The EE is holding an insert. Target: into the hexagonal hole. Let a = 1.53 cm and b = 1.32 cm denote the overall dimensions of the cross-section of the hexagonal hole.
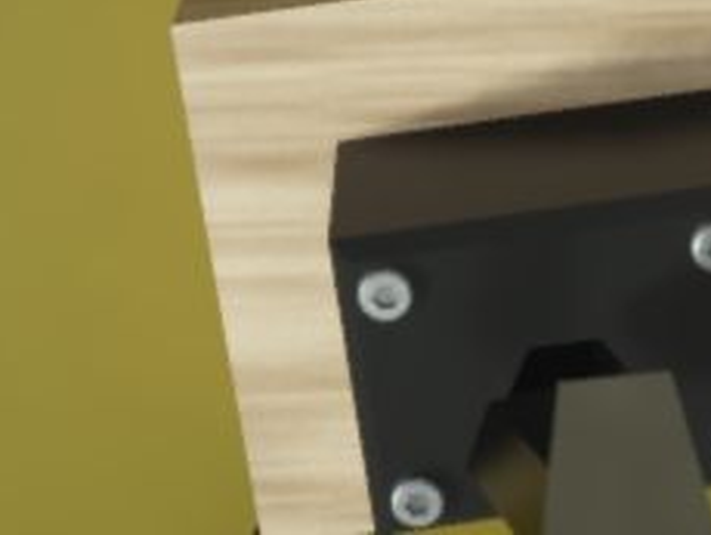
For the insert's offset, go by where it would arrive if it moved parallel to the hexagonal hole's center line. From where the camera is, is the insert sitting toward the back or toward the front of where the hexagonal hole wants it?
front
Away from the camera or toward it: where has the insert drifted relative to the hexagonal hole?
Toward it
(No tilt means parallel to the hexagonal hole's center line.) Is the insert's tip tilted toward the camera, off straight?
No.
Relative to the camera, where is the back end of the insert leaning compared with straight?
Toward the camera
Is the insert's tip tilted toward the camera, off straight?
No.
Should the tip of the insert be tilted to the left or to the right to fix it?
The tip should be tilted to the right.
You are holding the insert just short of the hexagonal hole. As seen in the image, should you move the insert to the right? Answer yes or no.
Yes
